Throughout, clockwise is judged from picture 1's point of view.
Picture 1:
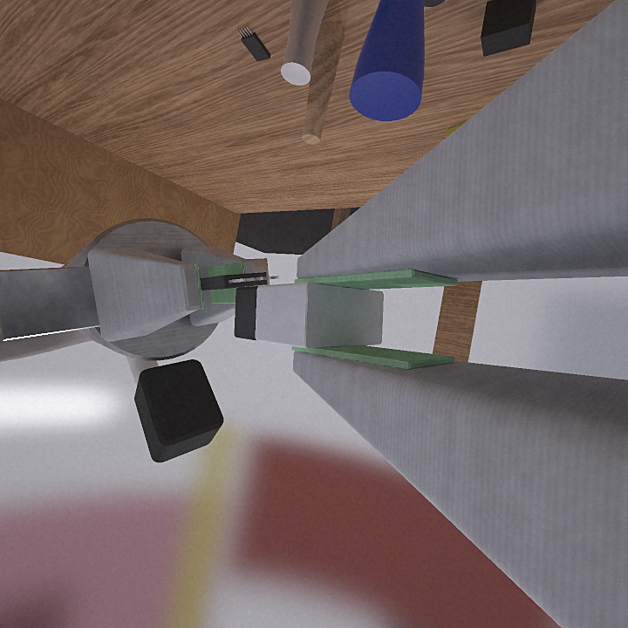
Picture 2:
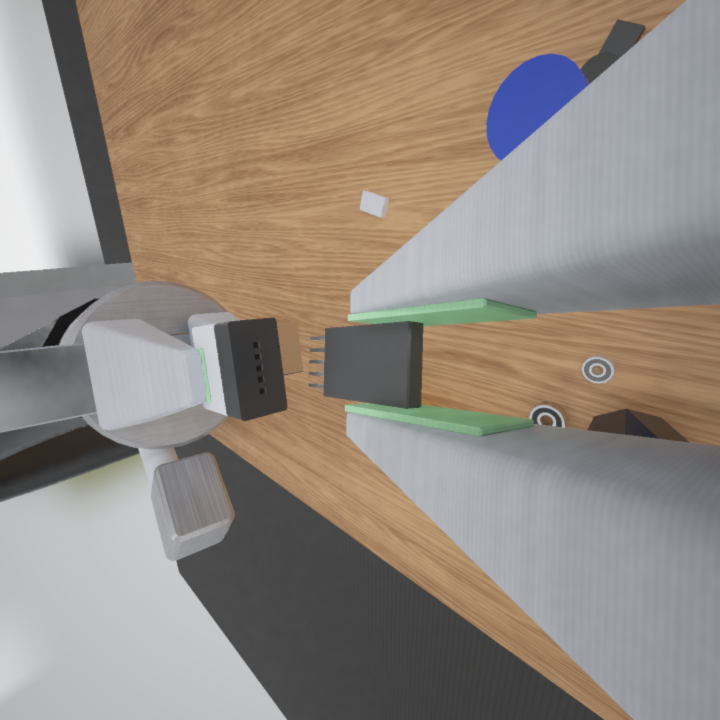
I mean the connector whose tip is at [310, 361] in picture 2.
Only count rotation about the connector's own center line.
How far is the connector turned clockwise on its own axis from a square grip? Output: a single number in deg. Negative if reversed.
0
